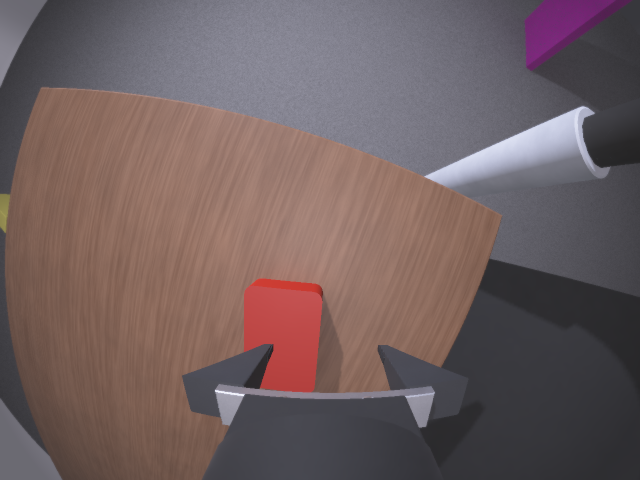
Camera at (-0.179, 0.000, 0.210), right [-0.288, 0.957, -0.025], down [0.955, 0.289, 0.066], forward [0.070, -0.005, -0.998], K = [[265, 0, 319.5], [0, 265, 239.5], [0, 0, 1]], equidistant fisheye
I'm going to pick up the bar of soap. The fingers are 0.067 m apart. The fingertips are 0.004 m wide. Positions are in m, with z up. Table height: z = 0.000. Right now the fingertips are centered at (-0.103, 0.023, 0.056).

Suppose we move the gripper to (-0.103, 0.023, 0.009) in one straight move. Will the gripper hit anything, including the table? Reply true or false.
true
